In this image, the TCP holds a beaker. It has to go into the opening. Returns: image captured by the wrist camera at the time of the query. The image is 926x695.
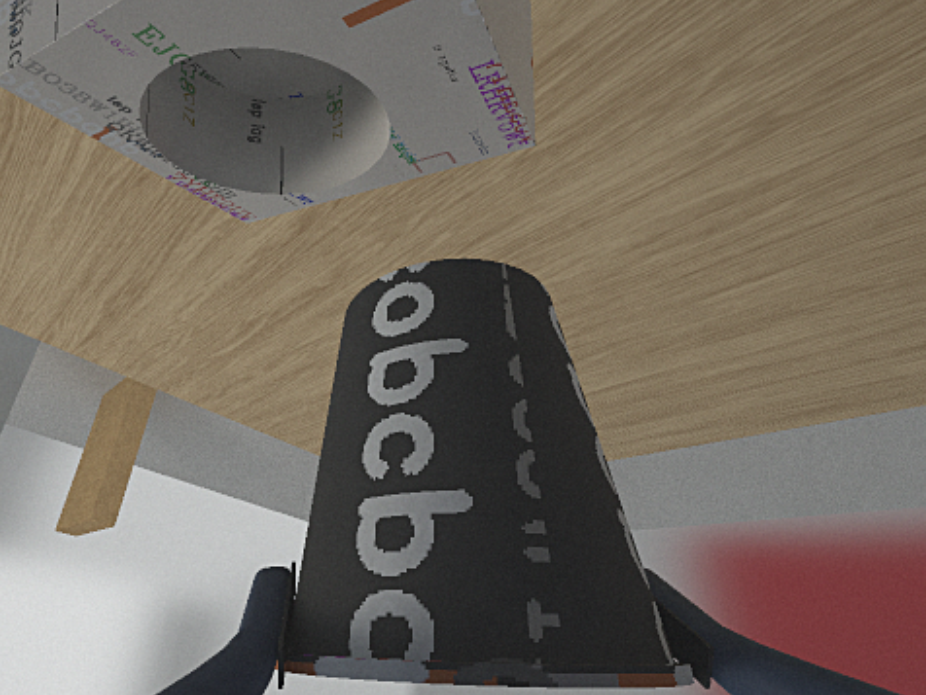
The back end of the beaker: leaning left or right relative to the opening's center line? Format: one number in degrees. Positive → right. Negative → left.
0

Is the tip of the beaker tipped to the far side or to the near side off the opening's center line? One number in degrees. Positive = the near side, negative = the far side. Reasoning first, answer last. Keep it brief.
If it were straight, the beaker would be seen about 77° from end-on
It's seen about 59° from end-on
Its back end leans 77 - 59 = 18° to the near side, so its tip points to the far side
Final answer: -18

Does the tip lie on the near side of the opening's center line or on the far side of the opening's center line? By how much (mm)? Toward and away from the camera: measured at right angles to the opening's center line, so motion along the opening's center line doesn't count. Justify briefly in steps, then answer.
Tip at (444, 322), opening at (268, 137)
Gap along the axis ≈ 34.5 mm
Pushed straight in, it lands at (441, 144)
Its miss has a component of 10.1 px to the far side
Scale that way ≈ 3.01 px/mm
Offset = 10.1 / 3.01 = 3.4 mm
Final answer: Far side, 3.4 mm

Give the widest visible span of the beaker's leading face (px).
208 px

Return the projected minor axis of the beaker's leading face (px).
108 px

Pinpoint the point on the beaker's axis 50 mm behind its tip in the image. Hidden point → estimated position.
(463, 612)

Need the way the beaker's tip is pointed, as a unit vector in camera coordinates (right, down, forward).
[0.02, -0.92, 0.40]

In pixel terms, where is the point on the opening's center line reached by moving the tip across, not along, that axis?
(265, 318)
